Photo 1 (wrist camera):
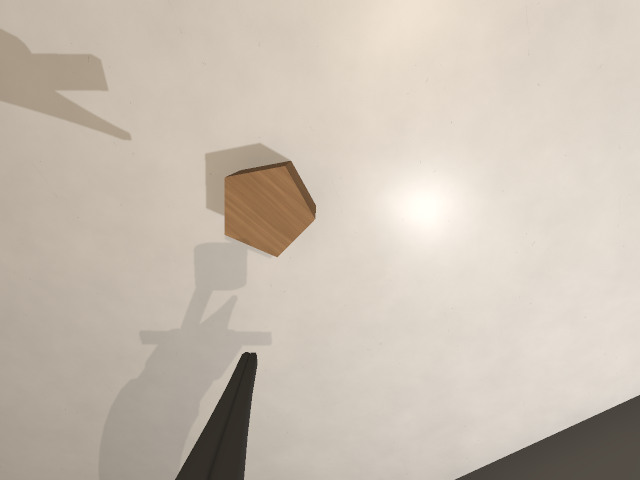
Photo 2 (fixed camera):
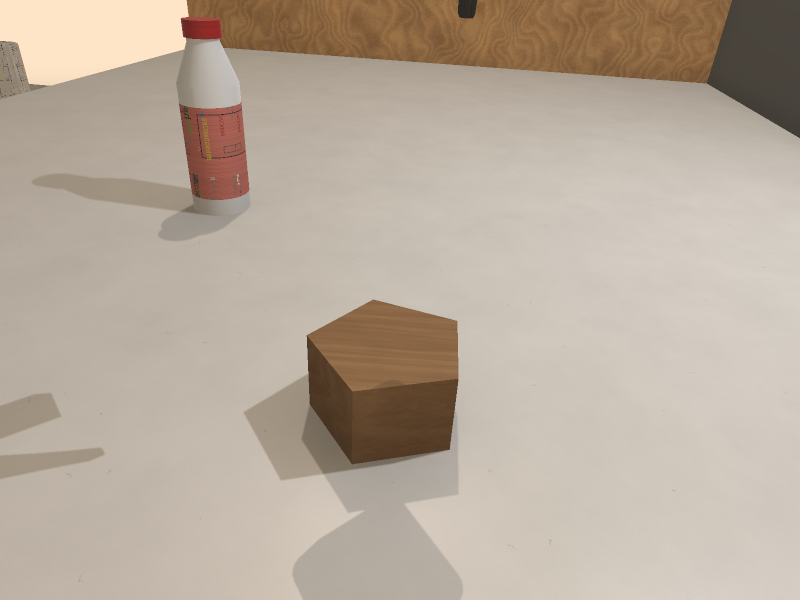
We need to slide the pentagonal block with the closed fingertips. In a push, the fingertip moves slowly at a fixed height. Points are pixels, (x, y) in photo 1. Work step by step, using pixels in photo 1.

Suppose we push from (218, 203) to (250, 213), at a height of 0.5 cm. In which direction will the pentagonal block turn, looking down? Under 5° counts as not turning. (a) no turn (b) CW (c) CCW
Center of mass: (270, 205)
Looking along the push, its line passes 1.9 cm right of the center of mass.
Pushing on the right turns it counterclockwise.
Answer: c
